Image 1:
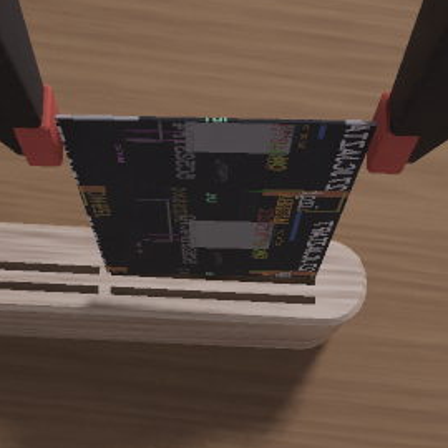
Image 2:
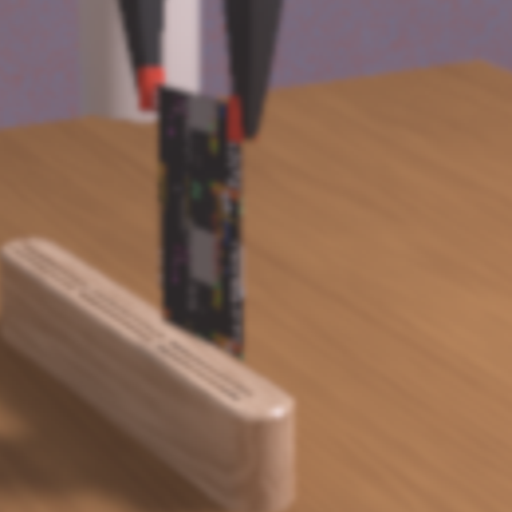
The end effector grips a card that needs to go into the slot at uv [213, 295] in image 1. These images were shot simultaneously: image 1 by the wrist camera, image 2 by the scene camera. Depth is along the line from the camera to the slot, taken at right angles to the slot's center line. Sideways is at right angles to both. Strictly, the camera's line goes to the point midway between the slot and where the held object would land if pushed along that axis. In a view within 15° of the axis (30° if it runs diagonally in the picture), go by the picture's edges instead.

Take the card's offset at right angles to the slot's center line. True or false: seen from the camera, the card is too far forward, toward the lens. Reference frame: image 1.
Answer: False
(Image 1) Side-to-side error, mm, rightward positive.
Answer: -3 mm
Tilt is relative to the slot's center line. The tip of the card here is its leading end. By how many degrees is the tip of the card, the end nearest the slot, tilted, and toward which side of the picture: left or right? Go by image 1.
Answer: 6° to the right
